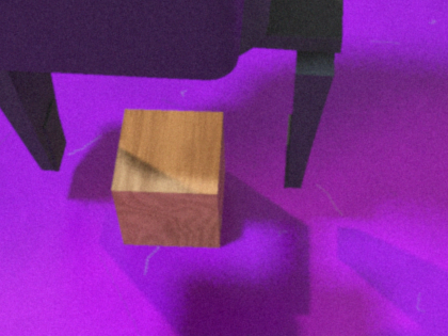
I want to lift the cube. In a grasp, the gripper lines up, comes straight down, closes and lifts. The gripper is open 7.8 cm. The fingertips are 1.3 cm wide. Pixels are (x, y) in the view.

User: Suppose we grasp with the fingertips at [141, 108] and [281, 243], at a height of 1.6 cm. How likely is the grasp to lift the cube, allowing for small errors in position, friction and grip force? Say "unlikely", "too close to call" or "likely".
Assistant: too close to call
